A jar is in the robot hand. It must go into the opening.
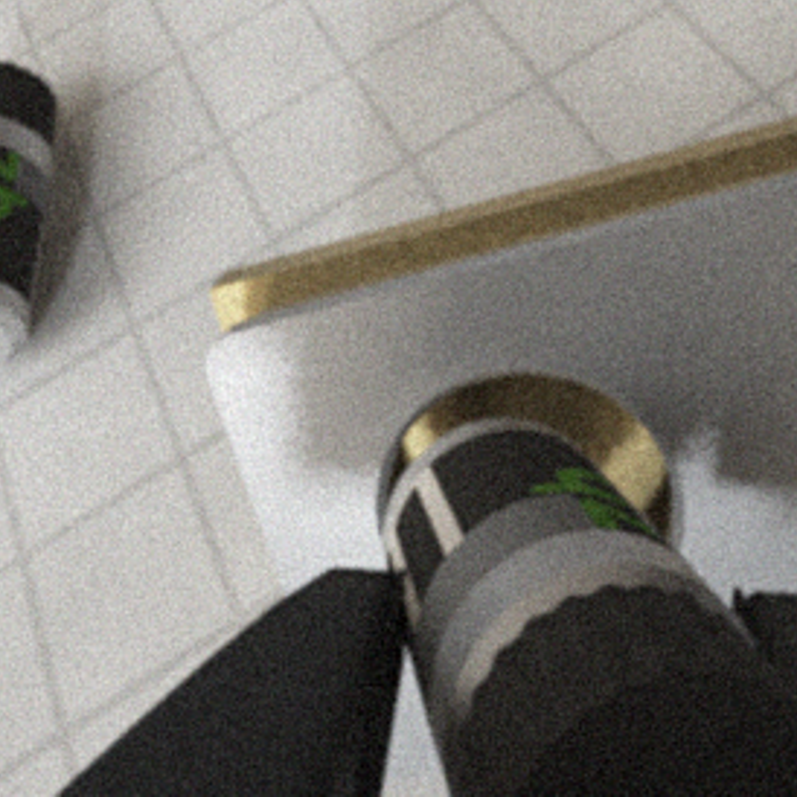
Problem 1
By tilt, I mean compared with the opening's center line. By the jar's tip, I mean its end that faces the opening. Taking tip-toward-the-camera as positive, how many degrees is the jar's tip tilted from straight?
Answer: -10.8 degrees
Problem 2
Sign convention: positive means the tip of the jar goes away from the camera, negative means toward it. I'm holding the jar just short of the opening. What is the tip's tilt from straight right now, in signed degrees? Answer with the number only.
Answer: 10.8
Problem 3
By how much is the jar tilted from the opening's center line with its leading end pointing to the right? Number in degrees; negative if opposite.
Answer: -13.9
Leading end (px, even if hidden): (495, 528)
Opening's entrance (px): (529, 514)
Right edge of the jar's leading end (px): (588, 525)
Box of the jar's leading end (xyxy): [400, 431, 588, 625]
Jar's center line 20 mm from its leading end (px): (544, 613)
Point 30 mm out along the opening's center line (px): (526, 712)
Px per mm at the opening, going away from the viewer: 8.5
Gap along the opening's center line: 3.2 mm
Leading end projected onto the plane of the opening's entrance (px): (496, 511)
